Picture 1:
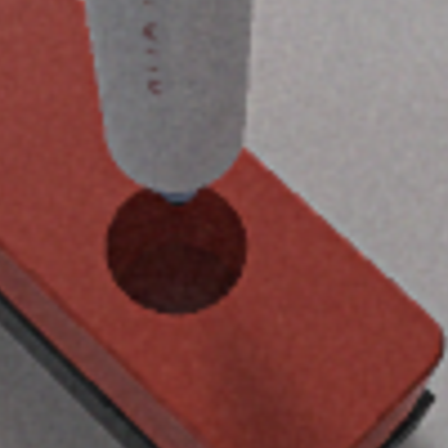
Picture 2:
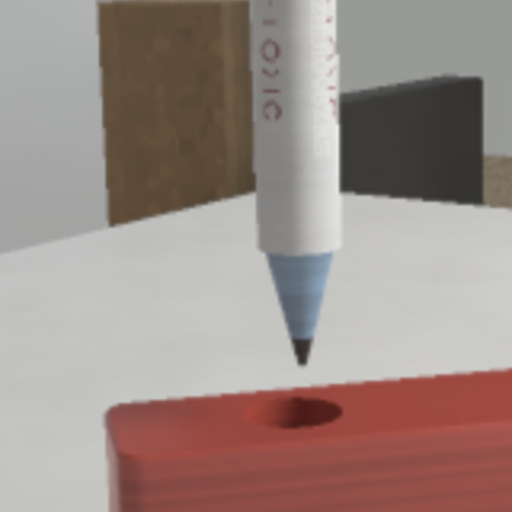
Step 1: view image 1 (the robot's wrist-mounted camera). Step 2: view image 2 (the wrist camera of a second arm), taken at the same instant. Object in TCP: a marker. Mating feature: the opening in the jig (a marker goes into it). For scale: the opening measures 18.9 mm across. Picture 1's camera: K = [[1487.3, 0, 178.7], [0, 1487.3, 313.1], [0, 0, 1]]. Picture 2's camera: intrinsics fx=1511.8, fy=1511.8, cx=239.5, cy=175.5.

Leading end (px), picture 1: (178,201)
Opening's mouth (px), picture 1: (176,246)
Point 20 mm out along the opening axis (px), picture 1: (174,190)
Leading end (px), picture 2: (302,365)
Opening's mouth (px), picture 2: (293,412)
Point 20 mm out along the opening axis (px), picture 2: (290,310)
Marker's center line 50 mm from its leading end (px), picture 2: (295,101)
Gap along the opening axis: 10 mm
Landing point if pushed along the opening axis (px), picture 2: (304,415)
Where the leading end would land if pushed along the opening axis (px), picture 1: (179,228)

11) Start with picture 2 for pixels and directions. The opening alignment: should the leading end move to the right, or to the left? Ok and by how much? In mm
Left, 2 mm

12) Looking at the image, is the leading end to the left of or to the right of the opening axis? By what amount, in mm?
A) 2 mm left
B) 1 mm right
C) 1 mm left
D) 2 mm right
D

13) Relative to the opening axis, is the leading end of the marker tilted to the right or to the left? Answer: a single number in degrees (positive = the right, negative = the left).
-0.3

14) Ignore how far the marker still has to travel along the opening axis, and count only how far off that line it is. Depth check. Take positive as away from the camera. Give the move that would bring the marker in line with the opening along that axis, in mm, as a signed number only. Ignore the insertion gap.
+2

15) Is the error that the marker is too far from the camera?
No
